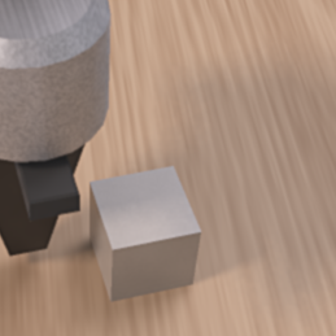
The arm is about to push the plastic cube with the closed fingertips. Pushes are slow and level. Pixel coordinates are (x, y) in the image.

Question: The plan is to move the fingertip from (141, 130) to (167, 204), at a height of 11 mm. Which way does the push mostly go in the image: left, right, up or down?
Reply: down

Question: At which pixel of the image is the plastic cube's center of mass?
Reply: (142, 233)

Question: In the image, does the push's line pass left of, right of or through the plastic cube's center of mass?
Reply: Right of it

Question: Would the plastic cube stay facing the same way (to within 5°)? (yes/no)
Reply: no
